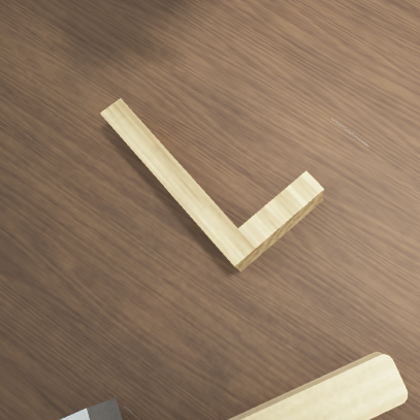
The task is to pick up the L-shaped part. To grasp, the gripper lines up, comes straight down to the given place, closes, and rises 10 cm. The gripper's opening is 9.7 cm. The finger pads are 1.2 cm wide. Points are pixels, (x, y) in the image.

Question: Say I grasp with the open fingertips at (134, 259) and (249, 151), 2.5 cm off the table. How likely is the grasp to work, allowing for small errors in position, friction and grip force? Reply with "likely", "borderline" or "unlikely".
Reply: unlikely
